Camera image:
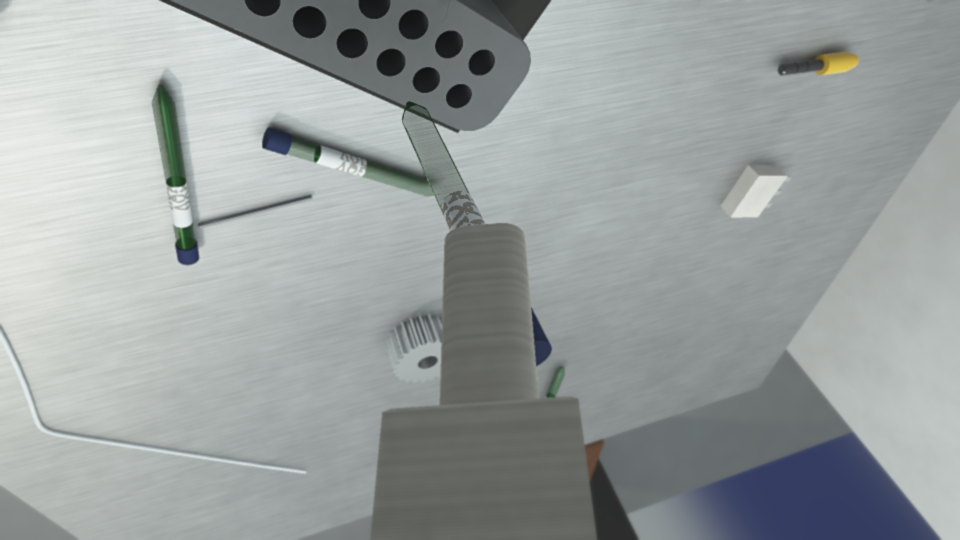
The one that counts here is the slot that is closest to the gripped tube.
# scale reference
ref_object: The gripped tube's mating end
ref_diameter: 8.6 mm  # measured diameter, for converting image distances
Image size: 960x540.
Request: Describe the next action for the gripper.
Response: It's lined up and straight, so guide it straight in.
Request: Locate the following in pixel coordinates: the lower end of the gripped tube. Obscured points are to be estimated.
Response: [409, 104]
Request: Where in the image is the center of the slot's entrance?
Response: [391, 62]
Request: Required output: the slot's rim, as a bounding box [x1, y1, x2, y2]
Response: [376, 48, 405, 76]
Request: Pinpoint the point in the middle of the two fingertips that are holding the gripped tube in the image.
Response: [489, 264]
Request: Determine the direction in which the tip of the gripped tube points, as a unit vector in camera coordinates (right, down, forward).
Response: [-0.33, -0.71, 0.63]
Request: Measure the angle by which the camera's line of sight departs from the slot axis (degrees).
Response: 31°
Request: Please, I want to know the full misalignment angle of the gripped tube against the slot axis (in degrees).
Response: 0°
